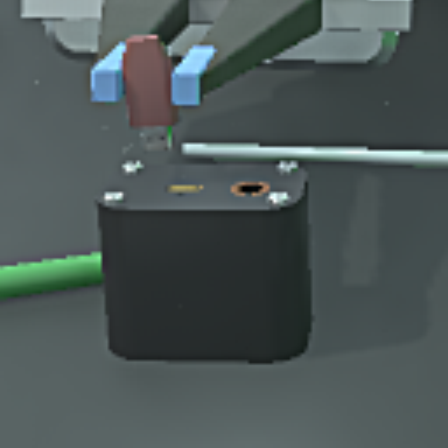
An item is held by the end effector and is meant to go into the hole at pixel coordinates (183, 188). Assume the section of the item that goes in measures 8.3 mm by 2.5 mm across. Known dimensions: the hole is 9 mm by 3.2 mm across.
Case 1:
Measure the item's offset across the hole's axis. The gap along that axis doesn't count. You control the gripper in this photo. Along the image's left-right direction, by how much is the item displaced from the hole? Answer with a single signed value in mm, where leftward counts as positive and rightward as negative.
+5.8 mm
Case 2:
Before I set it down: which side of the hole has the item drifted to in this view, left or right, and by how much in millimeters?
Left, 5.8 millimeters
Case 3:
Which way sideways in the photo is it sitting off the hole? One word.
left
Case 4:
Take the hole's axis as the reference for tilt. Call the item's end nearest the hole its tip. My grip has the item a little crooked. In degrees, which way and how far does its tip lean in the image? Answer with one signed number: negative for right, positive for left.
-4°
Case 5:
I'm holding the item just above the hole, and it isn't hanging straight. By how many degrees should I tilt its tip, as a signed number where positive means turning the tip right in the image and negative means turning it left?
-4°
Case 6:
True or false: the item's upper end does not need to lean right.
false
